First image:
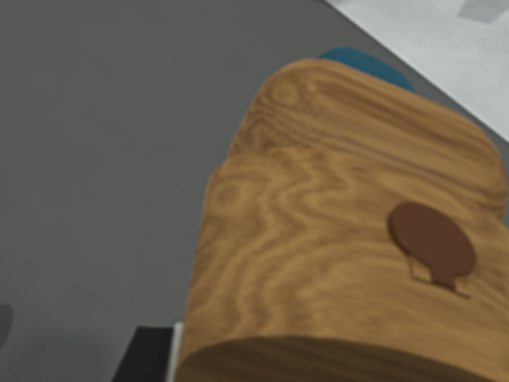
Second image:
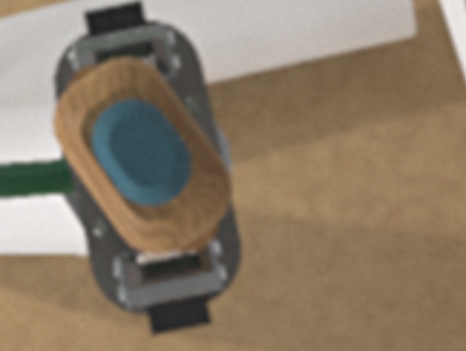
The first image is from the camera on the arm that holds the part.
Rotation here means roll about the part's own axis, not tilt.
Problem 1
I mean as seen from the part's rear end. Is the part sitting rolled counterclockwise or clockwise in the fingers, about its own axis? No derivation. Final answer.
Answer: clockwise
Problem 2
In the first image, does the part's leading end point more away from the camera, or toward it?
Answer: away
